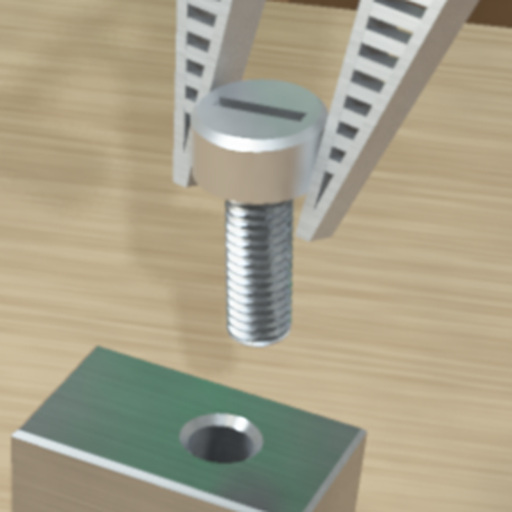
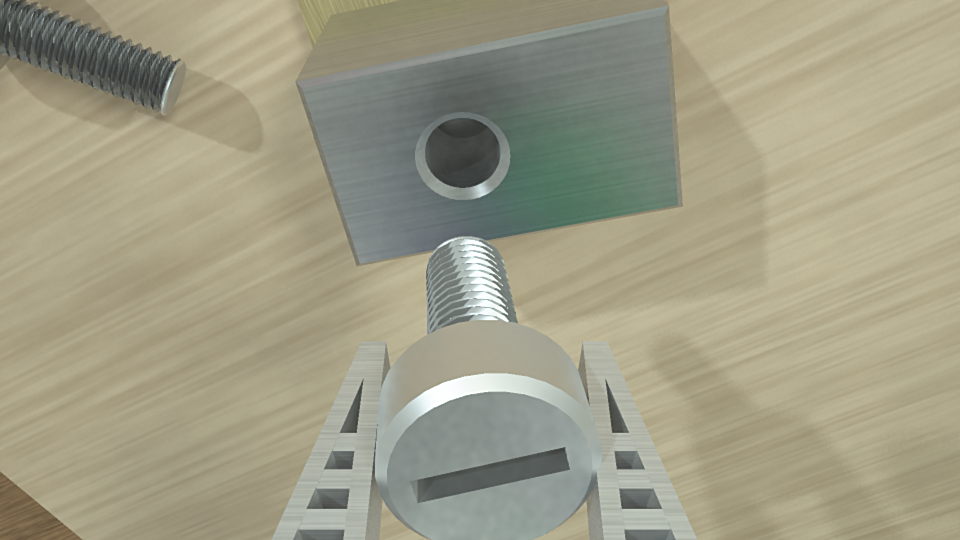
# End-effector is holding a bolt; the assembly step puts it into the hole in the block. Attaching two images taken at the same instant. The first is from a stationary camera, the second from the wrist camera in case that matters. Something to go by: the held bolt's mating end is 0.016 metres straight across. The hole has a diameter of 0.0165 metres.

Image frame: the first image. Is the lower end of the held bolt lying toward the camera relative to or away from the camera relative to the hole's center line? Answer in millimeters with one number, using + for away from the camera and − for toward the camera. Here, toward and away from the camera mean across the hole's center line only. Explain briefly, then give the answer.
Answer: The first image: tip at (259, 329), hole at (221, 438)
The second image: tip at (465, 270), hole at (462, 157)
Let g be the gap along the axis, d the offset away from the first image's camera, and s the offset to the right in the first image
s ≈ 6.6 mm
In the first image it looks 26.8 mm out along the axis: 0.81 g + 0.59 d - 0.01 s = 26.8
In the second image it looks 0.3 mm across the axis (right is positive): 0.53 d - 0.85 s = 0.3
Solving: g = 25.0 mm, d = 11.2 mm
Answer: +11.2

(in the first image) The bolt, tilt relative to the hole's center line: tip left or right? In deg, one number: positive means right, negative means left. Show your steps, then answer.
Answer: Tip at (259, 329)
50 mm back along its center line: (259, 142)
If it were straight, that would be at (278, 139)
The difference has a component of 18.7 px left
At about 4.5 px/mm, that's 18.7 / 4.5 = 4.2 mm
Its rear end leans asin(4.2 / 50) = 5° that way, so its tip points right
Answer: +5

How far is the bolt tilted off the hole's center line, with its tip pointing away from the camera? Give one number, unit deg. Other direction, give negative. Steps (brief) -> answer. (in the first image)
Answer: If it were straight, the bolt would be seen about 57° from end-on
It's seen about 55° from end-on
Its rear end leans 57 - 55 = 2° toward the camera, so its tip points away from the camera
Answer: +2
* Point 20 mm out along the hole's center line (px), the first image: (227, 370)
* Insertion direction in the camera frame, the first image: [-0.05, 0.73, 0.68]
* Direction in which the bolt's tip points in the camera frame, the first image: [0.04, 0.71, 0.70]
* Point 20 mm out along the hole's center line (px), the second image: (463, 199)
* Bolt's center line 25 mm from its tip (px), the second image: (473, 339)
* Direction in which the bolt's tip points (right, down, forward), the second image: [-0.08, -0.46, 0.88]
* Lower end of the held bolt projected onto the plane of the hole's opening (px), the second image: (464, 210)
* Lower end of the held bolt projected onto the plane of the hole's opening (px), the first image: (250, 414)

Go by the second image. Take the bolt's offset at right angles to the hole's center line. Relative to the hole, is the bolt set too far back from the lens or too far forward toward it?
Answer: Too far back from the lens, 12.9 mm.

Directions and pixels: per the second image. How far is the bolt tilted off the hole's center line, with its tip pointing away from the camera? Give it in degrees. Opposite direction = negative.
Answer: +4

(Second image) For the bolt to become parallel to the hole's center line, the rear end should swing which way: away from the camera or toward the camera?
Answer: Away
